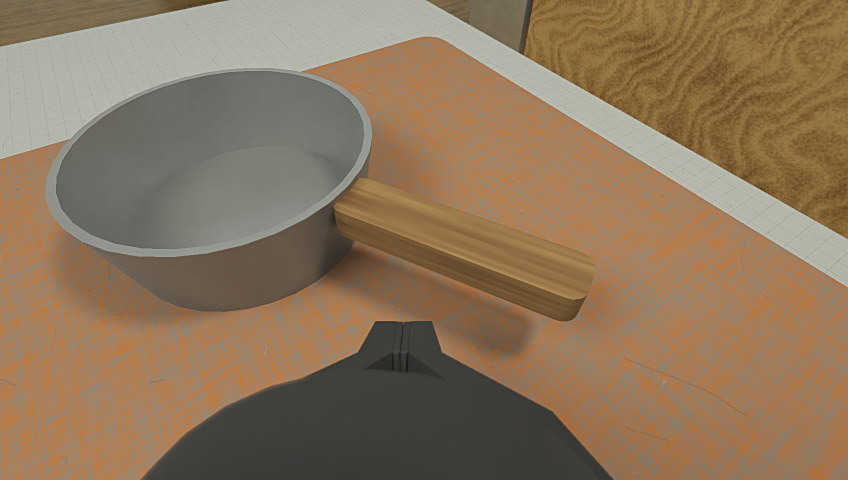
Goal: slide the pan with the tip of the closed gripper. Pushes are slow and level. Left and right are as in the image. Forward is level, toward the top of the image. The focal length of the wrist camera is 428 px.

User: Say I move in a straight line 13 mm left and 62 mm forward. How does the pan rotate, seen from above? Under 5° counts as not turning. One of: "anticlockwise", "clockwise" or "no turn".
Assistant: anticlockwise

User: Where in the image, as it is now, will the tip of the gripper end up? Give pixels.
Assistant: [376, 202]

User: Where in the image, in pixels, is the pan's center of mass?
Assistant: [253, 195]
